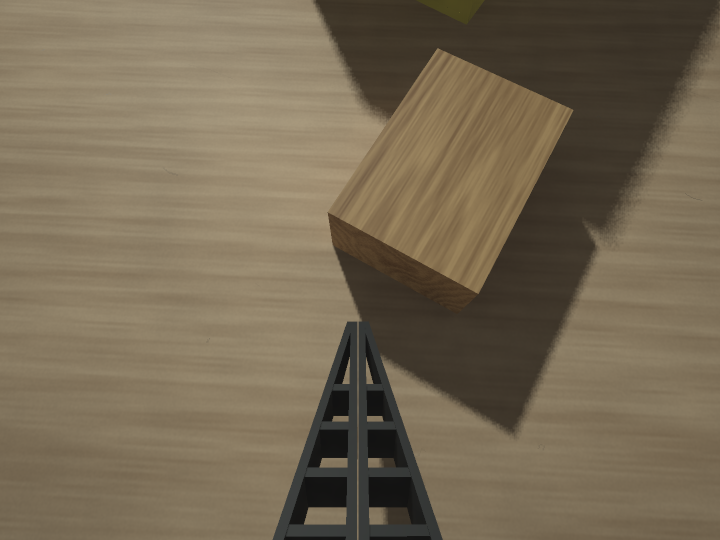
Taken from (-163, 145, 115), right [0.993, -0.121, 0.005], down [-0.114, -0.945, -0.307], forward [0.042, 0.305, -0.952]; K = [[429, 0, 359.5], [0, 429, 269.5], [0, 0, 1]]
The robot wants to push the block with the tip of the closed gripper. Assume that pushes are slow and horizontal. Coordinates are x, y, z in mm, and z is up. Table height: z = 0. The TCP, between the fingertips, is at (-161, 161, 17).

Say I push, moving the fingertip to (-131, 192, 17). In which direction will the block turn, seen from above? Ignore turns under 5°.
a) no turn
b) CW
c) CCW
c

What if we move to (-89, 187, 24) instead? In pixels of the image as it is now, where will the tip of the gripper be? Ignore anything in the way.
(641, 185)

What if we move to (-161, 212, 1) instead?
(337, 175)

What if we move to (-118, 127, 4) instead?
(555, 461)

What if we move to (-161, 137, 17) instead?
(371, 442)

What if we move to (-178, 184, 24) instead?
(271, 239)
